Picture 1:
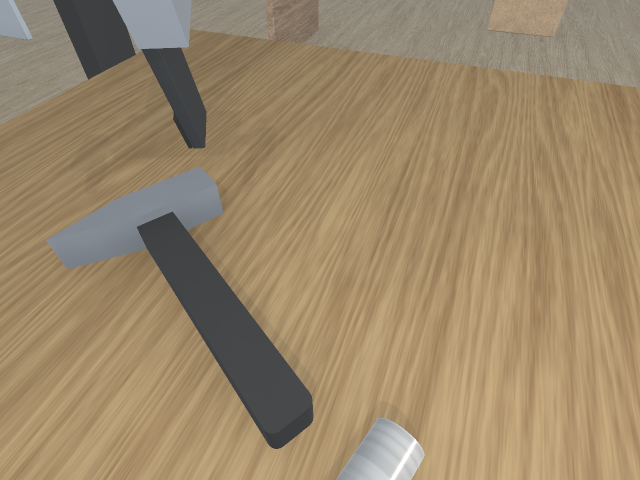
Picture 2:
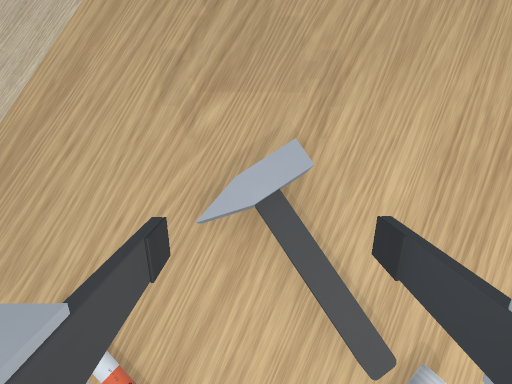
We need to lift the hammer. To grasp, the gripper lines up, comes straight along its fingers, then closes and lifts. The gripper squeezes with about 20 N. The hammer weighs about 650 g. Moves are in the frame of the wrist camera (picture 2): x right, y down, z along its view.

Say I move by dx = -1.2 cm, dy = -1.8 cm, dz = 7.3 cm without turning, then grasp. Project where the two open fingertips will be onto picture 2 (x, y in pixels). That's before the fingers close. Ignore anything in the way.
(185, 197) and (315, 197)

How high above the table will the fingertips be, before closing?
3.6 cm

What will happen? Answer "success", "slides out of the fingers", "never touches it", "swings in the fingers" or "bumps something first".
never touches it

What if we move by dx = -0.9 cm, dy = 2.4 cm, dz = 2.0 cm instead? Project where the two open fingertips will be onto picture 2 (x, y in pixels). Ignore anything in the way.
(166, 269) and (343, 268)

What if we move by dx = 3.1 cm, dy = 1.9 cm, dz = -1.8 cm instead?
(223, 285) and (462, 283)
